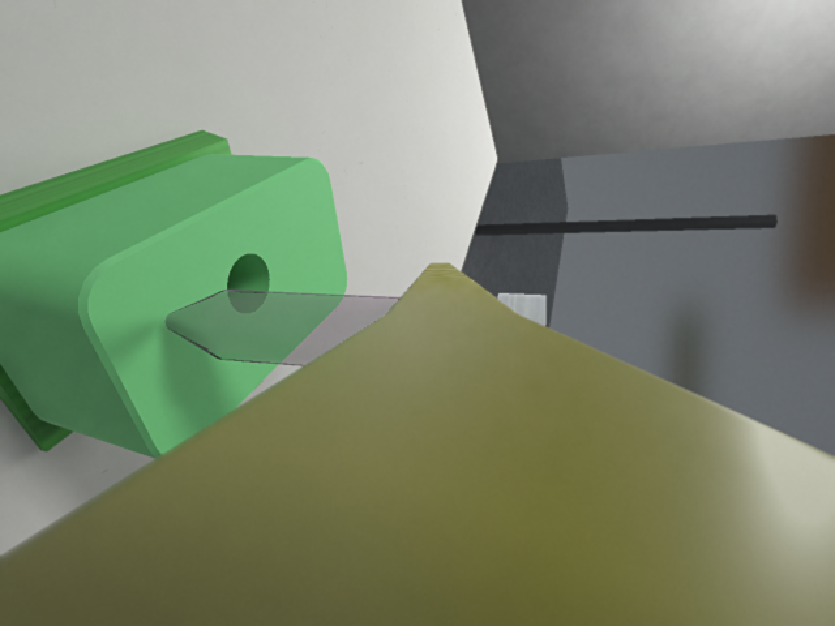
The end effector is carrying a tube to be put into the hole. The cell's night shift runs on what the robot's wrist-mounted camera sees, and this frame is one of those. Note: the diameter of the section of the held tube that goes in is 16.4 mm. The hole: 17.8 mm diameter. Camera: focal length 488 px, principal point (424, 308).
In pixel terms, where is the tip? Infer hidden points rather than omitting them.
(171, 321)
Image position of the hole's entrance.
(249, 283)
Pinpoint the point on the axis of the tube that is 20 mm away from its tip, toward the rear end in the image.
(246, 325)
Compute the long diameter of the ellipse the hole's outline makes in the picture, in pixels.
61
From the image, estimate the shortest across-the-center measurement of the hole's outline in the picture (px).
42
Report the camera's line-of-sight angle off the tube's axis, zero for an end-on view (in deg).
50
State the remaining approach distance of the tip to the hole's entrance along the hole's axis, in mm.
2 mm
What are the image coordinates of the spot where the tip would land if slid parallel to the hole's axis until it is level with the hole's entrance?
(164, 319)
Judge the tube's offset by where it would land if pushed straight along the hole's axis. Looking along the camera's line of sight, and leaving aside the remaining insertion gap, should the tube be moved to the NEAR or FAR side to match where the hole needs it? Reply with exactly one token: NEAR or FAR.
FAR
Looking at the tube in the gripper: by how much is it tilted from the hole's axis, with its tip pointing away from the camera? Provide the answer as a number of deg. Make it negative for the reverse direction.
-8
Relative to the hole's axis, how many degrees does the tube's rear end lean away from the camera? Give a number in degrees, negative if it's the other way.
8
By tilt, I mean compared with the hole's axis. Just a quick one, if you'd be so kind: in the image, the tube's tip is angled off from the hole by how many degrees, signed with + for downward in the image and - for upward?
+6°
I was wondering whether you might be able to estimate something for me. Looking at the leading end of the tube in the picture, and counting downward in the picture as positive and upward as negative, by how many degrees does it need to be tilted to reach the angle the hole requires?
-6°
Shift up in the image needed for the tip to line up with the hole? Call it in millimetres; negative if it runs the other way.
13
